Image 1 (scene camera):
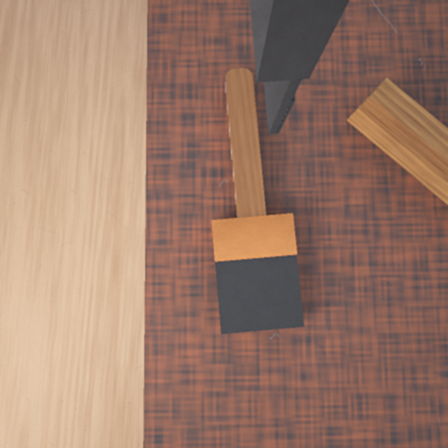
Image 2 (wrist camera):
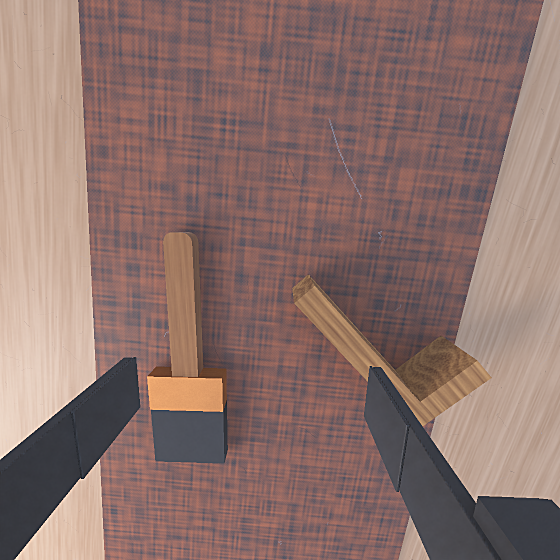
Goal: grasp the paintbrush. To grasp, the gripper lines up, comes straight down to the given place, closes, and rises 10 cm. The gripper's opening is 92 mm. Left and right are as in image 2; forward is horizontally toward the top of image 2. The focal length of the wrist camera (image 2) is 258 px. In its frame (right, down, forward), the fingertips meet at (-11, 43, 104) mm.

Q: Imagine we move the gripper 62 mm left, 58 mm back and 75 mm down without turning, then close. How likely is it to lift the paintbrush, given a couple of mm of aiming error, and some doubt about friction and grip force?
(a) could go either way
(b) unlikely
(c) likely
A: c
